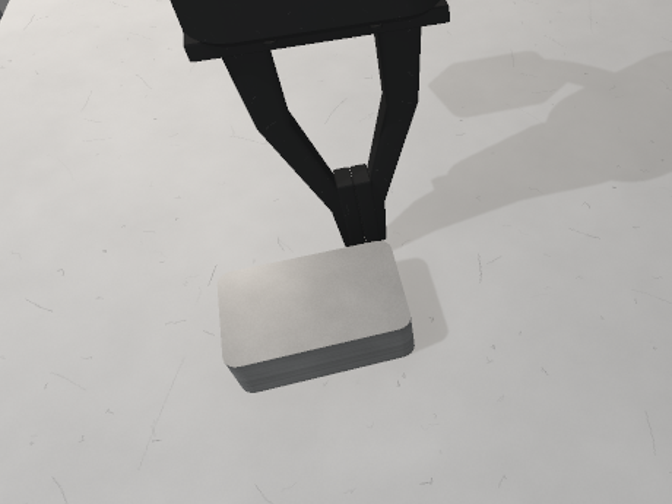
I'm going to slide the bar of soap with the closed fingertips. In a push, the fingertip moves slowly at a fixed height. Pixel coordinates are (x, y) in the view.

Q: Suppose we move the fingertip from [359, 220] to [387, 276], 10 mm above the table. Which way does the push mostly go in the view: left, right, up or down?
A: down

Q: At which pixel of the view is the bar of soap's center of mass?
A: [317, 314]

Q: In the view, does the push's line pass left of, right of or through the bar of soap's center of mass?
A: Right of it

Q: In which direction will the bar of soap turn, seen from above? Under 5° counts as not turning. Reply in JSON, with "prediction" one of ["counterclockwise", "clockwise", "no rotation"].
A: {"prediction": "clockwise"}
